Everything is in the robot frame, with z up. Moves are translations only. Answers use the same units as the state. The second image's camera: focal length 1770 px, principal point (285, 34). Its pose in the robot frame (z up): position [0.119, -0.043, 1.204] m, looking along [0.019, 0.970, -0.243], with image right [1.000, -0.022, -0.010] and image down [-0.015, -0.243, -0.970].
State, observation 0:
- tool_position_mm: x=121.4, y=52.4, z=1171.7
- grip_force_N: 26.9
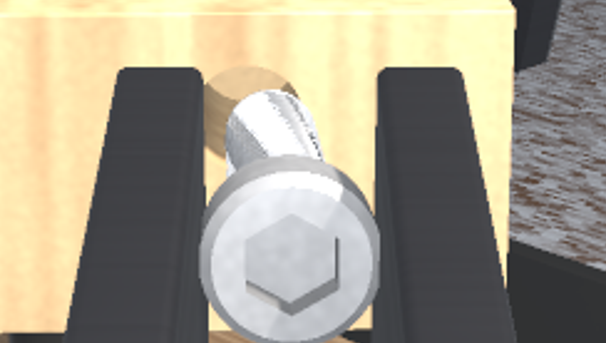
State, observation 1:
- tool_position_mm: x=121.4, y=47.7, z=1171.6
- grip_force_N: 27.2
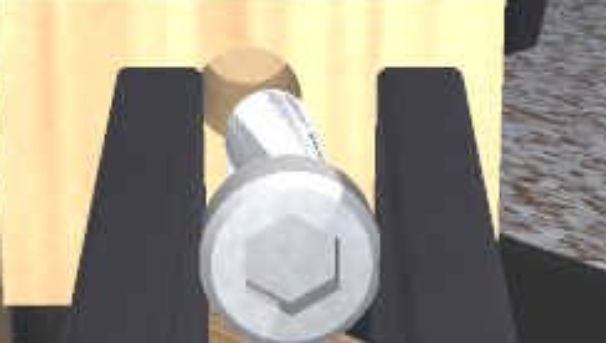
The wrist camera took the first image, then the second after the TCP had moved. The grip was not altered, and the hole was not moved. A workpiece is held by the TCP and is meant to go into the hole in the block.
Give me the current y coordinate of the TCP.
47.7

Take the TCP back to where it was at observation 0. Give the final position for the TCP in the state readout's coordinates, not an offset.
x=121.4, y=52.4, z=1171.7

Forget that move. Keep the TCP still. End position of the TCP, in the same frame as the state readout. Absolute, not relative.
x=121.4, y=47.7, z=1171.6
